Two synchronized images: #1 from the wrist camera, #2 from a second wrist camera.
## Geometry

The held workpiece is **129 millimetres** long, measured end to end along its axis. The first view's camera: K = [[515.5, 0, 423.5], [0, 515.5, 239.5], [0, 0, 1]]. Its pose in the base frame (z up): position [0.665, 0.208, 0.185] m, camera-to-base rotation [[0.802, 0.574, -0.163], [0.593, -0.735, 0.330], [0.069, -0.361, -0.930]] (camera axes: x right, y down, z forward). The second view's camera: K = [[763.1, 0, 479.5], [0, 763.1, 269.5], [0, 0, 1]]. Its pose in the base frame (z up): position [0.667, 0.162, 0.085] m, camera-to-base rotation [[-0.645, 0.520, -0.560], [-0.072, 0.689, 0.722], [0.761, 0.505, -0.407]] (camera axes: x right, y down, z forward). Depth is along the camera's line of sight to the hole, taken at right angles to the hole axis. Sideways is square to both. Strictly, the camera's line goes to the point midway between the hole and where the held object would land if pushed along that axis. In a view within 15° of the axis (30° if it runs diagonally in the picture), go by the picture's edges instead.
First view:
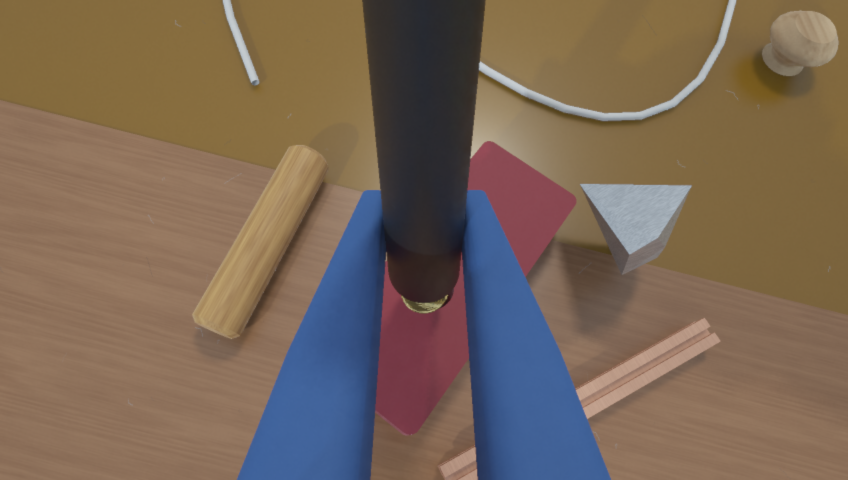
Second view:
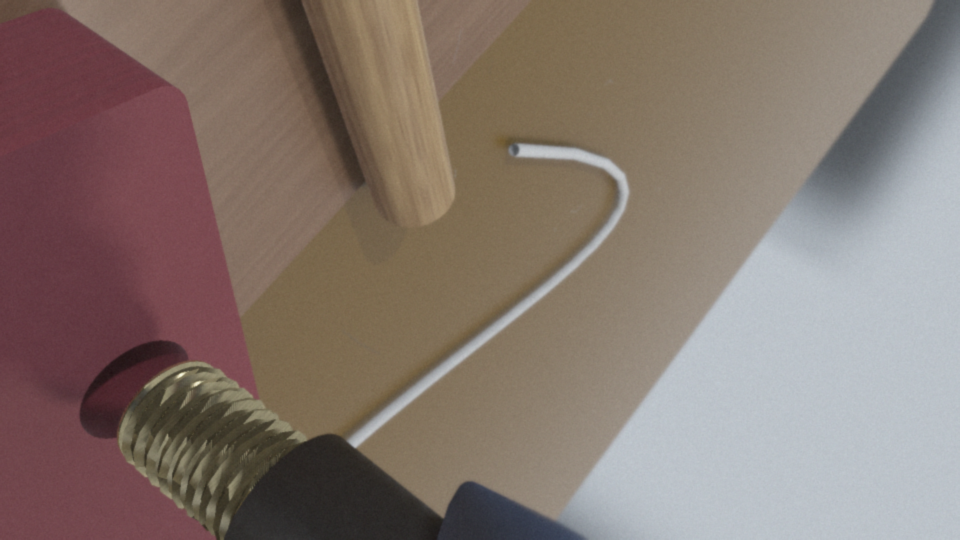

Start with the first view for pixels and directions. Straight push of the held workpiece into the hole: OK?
Not yet. Tilt the held workpiece's tail end 4° right, pivoting on its tip. Shift the held workpiece 1.7 mm right and 4.7 mm away from the camera. Then guide it straight in.
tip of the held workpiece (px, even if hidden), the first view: (424, 290)
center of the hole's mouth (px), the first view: (430, 286)
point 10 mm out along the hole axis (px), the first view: (432, 278)
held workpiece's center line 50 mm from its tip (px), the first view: (424, 232)
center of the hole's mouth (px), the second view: (137, 389)
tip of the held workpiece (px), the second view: (168, 409)
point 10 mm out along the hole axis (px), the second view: (179, 431)
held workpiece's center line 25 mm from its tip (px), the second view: (301, 517)
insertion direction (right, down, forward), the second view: [-0.76, -0.51, 0.41]
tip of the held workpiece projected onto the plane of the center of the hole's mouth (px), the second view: (127, 369)
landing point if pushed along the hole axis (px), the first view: (422, 297)
